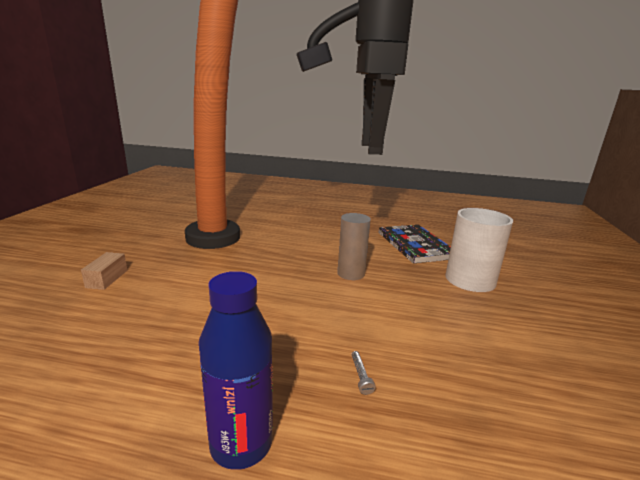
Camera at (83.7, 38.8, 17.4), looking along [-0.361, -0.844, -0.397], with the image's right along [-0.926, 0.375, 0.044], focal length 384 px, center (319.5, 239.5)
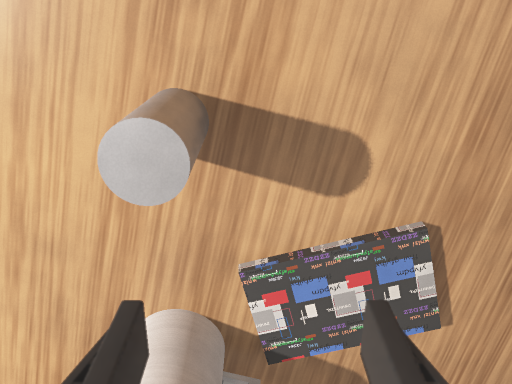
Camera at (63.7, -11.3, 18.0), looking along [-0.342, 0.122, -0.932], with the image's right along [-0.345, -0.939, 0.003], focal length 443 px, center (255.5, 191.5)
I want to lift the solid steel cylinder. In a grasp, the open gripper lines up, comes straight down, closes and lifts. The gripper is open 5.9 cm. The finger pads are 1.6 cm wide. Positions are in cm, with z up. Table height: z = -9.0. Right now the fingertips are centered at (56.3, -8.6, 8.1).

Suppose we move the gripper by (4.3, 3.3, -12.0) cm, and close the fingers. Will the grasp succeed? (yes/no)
yes

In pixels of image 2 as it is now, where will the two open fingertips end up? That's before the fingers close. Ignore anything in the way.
(104, 126) and (221, 126)
